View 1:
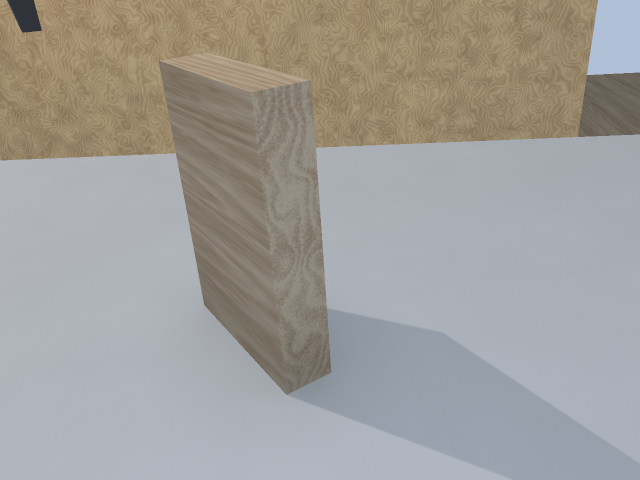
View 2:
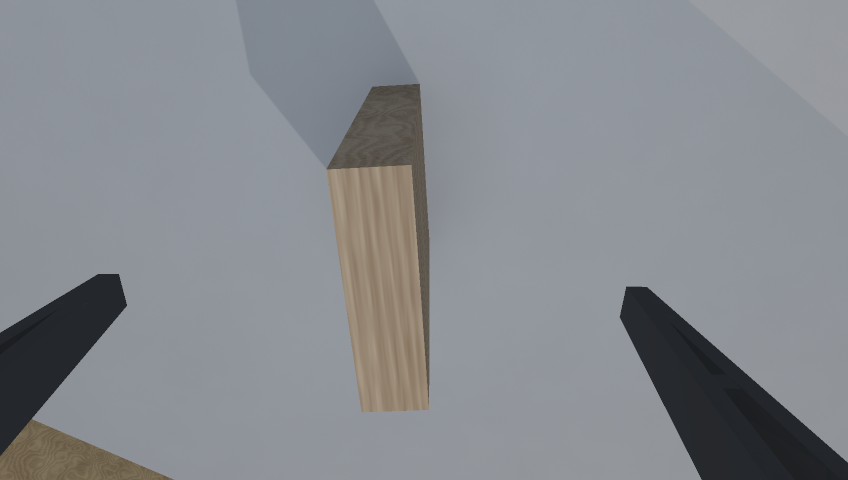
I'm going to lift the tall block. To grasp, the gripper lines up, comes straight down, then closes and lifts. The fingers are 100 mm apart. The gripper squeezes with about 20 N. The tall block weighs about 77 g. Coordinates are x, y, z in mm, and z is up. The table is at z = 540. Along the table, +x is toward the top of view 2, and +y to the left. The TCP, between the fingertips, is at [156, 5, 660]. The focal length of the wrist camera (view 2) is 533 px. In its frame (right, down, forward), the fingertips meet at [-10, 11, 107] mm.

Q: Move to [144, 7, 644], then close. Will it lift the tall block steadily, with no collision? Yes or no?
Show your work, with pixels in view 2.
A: Open fingertips: [162, 296] and [585, 306]
Their height above the table: 104 mm
Way in: clear.
Between the pads: nothing. They close 3 mm short of it.
Answer: No

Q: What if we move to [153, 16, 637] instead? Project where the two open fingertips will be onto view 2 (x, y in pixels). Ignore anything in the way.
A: [132, 248] and [545, 258]
